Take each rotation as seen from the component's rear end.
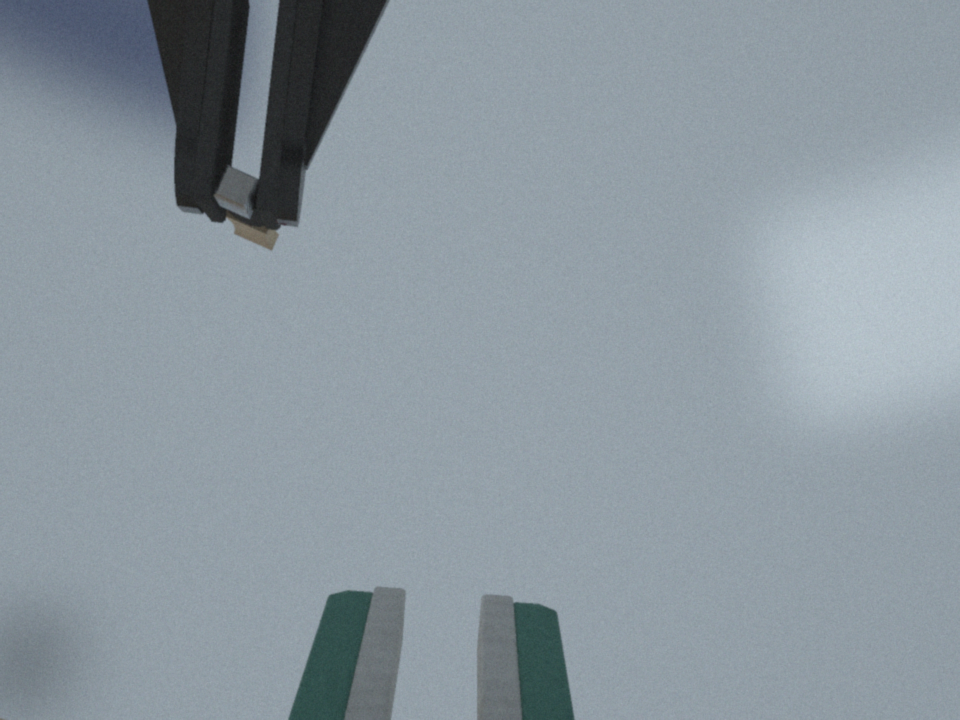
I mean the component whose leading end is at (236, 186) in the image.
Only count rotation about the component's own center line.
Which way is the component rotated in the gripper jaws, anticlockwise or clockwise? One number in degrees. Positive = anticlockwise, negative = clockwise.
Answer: 17
